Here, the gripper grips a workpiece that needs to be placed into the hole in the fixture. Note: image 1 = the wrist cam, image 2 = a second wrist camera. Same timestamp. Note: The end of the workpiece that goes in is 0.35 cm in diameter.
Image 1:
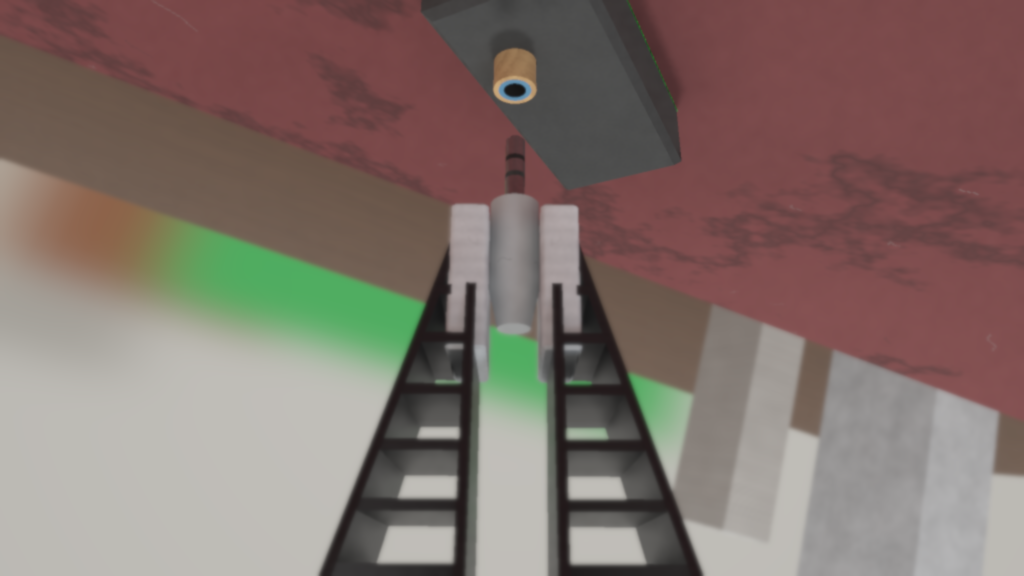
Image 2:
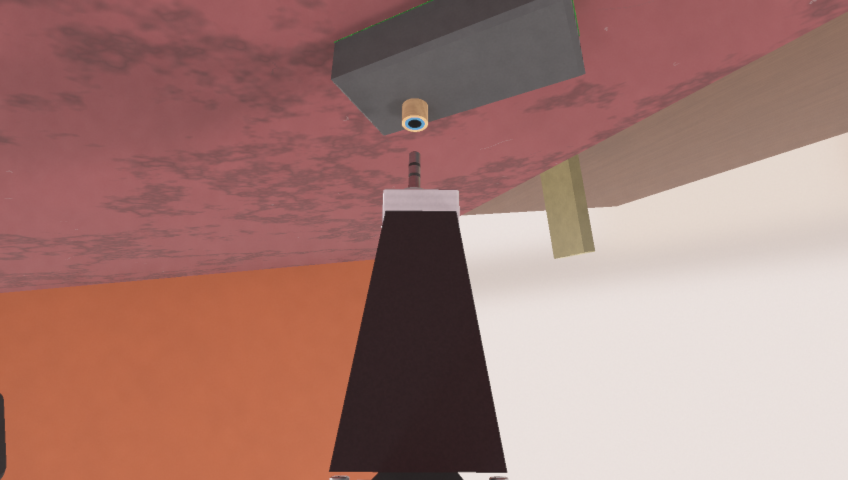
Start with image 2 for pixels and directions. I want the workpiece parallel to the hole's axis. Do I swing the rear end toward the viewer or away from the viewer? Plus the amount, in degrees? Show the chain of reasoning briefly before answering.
Tip at (414, 153)
10 mm back along its center line: (414, 182)
If it were straight, that would be at (414, 182)
The difference has a component of 0.0 px toward the viewer
At about 1.75 px/mm, that's 0.0 / 1.75 = 0.0 mm
Its rear end leans asin(0.0 / 10) = 0° that way
So: 0°
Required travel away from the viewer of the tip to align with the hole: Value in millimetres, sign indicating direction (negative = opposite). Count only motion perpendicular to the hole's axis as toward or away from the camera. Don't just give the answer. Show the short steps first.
Image 2: tip at (414, 153), hole at (414, 123)
Image 1: tip at (515, 139), hole at (514, 90)
Let g be the gap along the axis, d the offset away from image 2's camera, and s the offset to the right in image 2
s ≈ 0.1 mm
In image 2 it looks 8.6 mm out along the axis: 0.79 g + 0.61 d = 8.6
In image 1 it looks 0.2 mm across the axis (right is positive): -1.0 d - 0.02 s = 0.2
Solving: g = 11.0 mm, d = -0.2 mm
So: 0.2
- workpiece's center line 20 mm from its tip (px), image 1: (514, 236)
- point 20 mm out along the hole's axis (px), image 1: (514, 181)
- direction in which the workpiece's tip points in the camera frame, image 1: [0.00, -0.92, 0.39]
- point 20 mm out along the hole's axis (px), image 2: (413, 179)
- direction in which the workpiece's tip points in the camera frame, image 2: [0.00, -0.92, 0.39]
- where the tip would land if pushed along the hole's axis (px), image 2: (415, 123)
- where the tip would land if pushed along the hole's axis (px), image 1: (515, 90)
